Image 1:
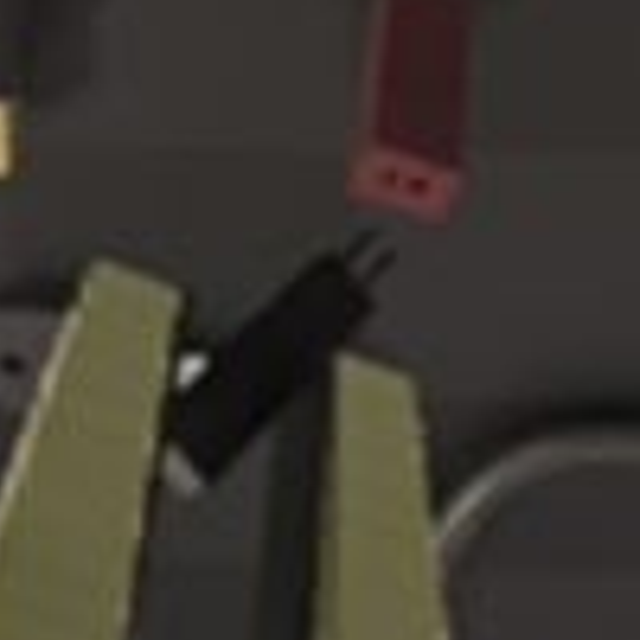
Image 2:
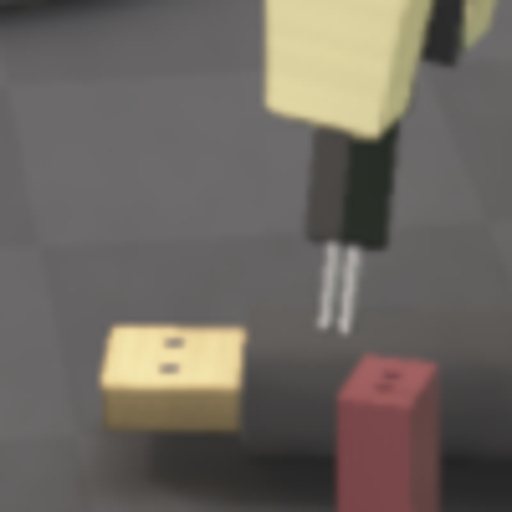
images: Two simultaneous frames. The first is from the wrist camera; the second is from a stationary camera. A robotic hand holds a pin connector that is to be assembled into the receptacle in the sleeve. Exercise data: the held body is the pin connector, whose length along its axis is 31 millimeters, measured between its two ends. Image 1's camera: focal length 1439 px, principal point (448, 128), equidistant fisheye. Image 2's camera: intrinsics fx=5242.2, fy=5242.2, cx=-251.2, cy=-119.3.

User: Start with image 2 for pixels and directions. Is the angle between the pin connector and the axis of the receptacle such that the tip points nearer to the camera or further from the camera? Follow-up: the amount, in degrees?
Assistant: 26° nearer
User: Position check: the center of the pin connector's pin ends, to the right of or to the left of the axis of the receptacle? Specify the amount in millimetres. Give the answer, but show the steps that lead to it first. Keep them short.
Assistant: Tip at (337, 330), receptacle at (387, 381)
Gap along the axis ≈ 3.7 mm
Pushed straight in, it lands at (337, 374)
Its miss has a component of 49.3 px to the left
Scale that way ≈ 13.05 px/mm
Offset = 49.3 / 13.05 = 3.8 mm
=> 3.8 mm left
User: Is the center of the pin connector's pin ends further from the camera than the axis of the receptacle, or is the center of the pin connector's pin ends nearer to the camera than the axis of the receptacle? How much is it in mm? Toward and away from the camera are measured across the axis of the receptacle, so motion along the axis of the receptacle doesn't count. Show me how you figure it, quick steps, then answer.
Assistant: Image 2: tip at (337, 330), receptacle at (387, 381)
Image 1: tip at (383, 242), receptacle at (405, 182)
Let g be the gap along the axis, d the offset away from image 2's camera, and s the offset to the right in image 2
s ≈ -3.8 mm
In image 2 it looks 3.9 mm out along the axis: 0.91 g + 0.41 d = 3.9
In image 1 it looks -1.4 mm across the axis (right is positive): -1.0 d + 0.03 s = -1.4
Solving: g = 3.7 mm, d = 1.3 mm
=> 1.3 mm further
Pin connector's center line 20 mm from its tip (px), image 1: (254, 375)
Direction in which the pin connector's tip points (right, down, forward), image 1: [0.46, -0.45, 0.77]
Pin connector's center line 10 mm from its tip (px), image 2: (349, 201)
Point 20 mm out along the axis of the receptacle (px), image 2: (384, 139)
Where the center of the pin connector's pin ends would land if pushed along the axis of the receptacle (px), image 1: (386, 212)
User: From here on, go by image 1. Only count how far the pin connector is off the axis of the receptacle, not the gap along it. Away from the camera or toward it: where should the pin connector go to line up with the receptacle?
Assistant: Toward it
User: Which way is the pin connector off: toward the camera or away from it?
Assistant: Away from the camera, 3.7 mm.
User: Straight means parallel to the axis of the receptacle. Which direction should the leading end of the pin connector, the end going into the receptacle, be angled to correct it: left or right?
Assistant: left
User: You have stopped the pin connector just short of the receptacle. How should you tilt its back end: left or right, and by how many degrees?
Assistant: Right, 26°
